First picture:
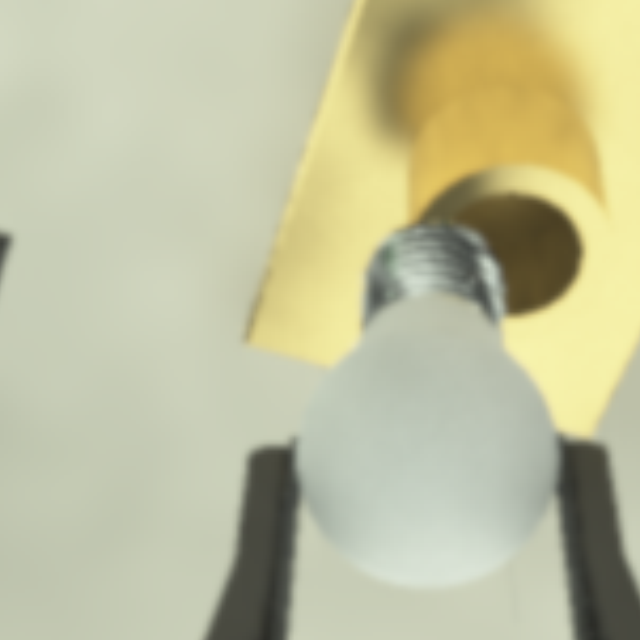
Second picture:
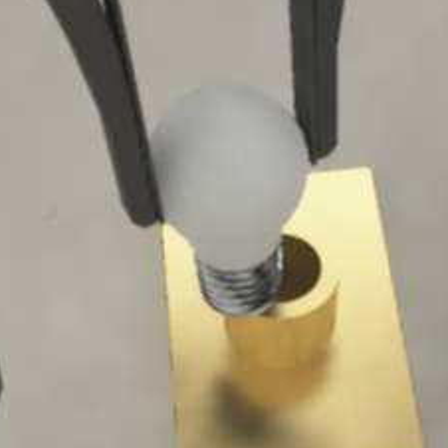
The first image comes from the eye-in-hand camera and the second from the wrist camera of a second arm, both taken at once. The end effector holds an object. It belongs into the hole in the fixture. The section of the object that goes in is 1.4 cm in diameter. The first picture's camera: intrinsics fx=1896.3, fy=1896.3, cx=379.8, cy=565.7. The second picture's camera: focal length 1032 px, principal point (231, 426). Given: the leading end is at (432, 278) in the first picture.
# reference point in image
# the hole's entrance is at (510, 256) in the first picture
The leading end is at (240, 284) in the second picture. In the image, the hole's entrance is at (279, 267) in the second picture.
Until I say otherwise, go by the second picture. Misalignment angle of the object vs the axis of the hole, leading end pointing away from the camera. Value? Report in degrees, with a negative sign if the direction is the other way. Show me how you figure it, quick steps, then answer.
If it were straight, the object would be seen about 35° from end-on
It's seen about 35° from end-on
Its tail end leans 35 - 35 = 0°
=> 0
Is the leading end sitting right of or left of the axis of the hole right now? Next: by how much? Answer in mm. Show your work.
Leading end at (240, 284), hole at (279, 267)
Gap along the axis ≈ 1.6 mm
Pushed straight in, it lands at (241, 290)
Its miss has a component of 39.0 px left
Scale that way ≈ 5.96 px/mm
Offset = 39.0 / 5.96 = 6.5 mm
=> 6.5 mm left
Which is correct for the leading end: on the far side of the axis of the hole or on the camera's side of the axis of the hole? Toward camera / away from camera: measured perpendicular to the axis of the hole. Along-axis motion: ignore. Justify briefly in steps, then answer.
The second picture: leading end at (240, 284), hole at (279, 267)
The first picture: leading end at (432, 278), hole at (510, 256)
Let g be the gap along the axis, d the offset away from the second picture's camera, and s the offset to the right in the second picture
s ≈ -6.5 mm
In the second picture it looks -2.7 mm out along the axis: 0.59 g + 0.81 d + 0.03 s = -2.7
In the first picture it looks 1.4 mm out along the axis: 0.53 g - 0.75 d + 0.4 s = 1.4
Solving: g = 1.6 mm, d = -4.2 mm
=> camera's side
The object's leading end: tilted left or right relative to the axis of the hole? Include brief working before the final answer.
Leading end at (240, 284)
30 mm back along its center line: (226, 162)
If it were straight, that would be at (231, 160)
The difference has a component of 5.6 px left
At about 7.15 px/mm, that's 5.6 / 7.15 = 0.8 mm
Its tail end leans asin(0.8 / 30) = 2° that way, so its leading end points right
=> right
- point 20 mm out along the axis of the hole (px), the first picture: (519, 374)
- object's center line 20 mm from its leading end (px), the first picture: (429, 397)
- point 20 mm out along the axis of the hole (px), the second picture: (278, 189)
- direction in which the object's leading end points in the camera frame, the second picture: [0.07, 0.45, 0.89]
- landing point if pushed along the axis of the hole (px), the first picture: (432, 269)
